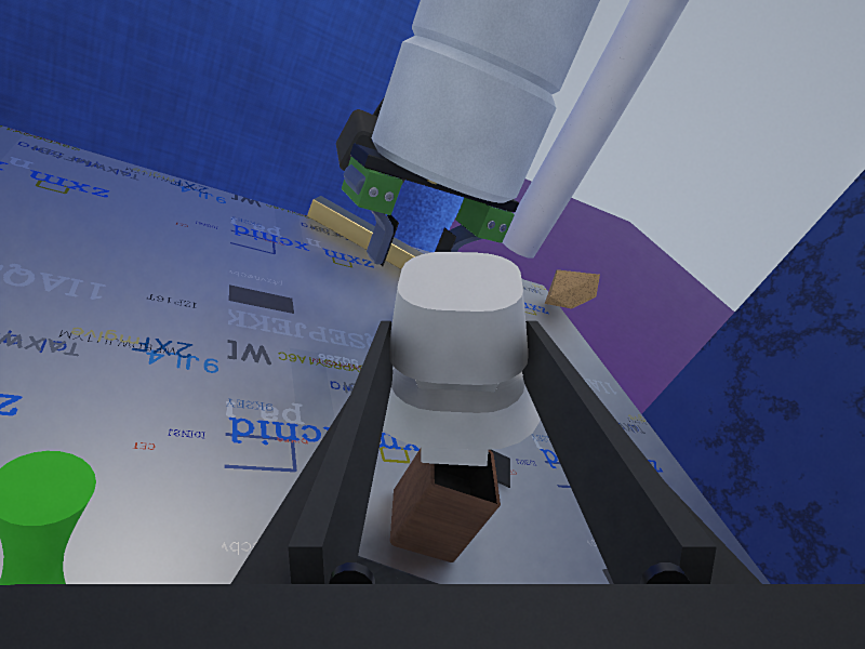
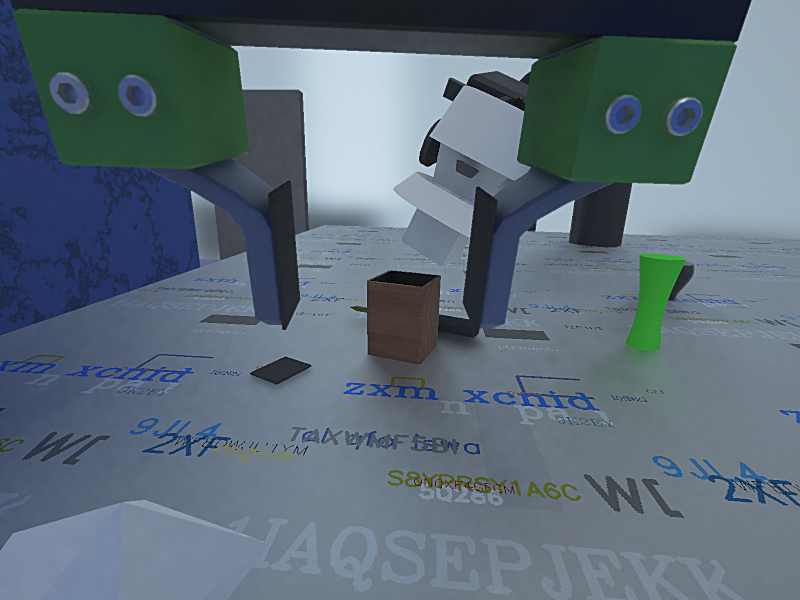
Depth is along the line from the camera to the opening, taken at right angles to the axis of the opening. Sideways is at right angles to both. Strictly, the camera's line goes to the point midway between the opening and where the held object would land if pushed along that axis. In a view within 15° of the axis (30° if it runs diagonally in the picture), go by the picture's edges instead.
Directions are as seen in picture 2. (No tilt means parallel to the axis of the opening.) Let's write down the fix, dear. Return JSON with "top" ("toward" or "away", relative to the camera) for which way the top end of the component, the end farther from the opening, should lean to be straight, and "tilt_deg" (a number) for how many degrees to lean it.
{"top": "away", "tilt_deg": 8}

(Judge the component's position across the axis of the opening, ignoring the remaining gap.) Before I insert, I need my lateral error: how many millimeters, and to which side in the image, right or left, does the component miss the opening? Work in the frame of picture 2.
11.4 mm, right

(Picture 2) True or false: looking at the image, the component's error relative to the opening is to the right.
True

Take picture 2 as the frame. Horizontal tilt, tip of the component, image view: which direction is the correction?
Right
